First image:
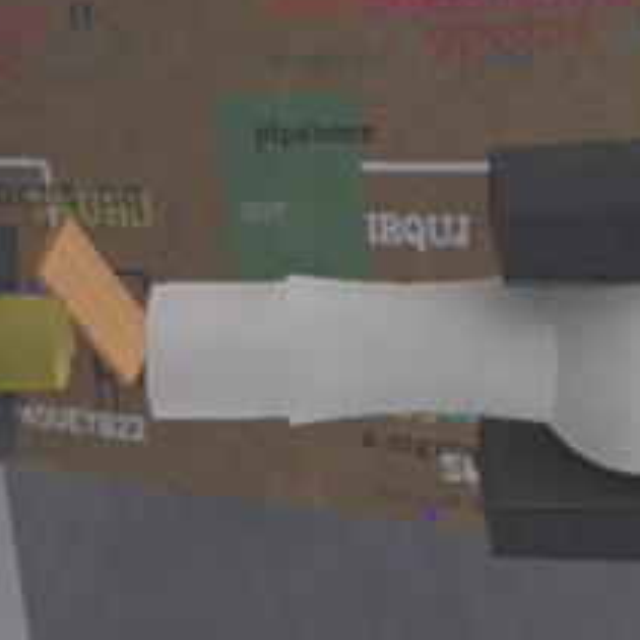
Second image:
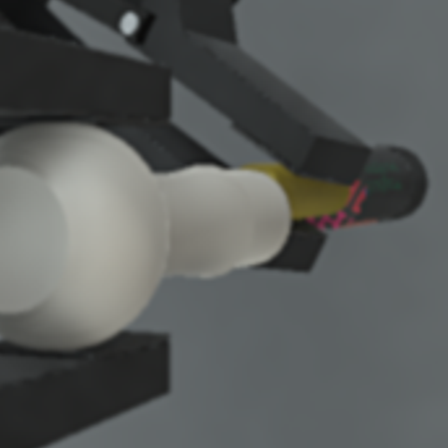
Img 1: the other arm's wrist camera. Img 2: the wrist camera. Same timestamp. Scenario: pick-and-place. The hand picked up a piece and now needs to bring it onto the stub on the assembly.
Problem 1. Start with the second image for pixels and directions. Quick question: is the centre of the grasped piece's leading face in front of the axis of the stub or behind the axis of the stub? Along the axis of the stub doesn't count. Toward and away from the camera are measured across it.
In front

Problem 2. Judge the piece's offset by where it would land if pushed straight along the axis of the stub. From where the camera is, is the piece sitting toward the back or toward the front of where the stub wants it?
front

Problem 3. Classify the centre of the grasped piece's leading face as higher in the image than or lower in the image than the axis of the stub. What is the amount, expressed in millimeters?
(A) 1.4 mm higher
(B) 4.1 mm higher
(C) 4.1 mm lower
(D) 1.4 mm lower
C

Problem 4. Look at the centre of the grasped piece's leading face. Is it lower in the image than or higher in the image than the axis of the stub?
Lower
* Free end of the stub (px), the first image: [62, 342]
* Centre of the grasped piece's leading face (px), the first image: [153, 350]
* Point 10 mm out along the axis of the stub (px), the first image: [145, 343]
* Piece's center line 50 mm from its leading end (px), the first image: [566, 346]
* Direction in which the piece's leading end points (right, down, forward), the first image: [-1.00, 0.02, 0.07]
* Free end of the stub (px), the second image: [253, 193]
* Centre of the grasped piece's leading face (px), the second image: [248, 217]
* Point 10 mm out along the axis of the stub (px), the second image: [228, 196]
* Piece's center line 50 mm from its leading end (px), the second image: [92, 232]
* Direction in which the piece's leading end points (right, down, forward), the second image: [0.36, 0.02, 0.93]
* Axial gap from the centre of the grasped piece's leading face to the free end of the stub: 10.2 mm
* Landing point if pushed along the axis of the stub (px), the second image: [273, 214]
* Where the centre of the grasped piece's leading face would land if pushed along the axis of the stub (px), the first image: [70, 350]

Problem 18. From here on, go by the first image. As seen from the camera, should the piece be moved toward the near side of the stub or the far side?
near

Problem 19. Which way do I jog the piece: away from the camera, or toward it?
toward
